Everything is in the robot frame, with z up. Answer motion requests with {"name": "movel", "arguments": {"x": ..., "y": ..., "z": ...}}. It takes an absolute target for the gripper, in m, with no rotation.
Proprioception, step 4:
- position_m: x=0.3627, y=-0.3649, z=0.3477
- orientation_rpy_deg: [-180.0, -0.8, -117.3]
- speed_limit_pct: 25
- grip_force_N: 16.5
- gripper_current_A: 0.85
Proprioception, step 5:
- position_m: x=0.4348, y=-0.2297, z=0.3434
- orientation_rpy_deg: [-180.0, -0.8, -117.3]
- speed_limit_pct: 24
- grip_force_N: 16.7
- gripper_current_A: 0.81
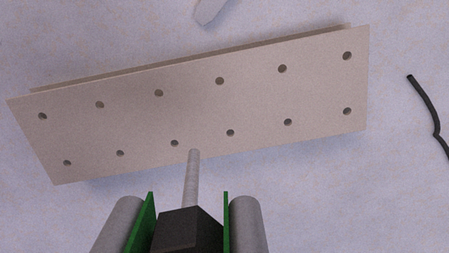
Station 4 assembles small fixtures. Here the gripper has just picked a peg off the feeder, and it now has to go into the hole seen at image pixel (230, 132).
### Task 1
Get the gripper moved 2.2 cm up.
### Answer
{"name": "movel", "arguments": {"x": 0.4348, "y": -0.2297, "z": 0.3654}}

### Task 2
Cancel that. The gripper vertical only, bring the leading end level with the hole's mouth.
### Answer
{"name": "movel", "arguments": {"x": 0.4348, "y": -0.2297, "z": 0.2877}}

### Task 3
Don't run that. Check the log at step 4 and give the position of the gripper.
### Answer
x=0.3627, y=-0.3649, z=0.3477
